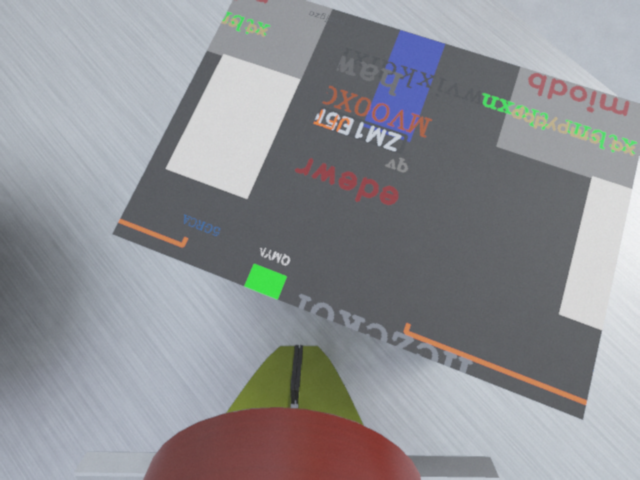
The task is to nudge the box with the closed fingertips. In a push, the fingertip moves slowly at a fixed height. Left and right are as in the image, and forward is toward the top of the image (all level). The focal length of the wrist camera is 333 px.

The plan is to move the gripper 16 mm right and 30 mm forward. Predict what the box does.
It slides along with almost no turn.
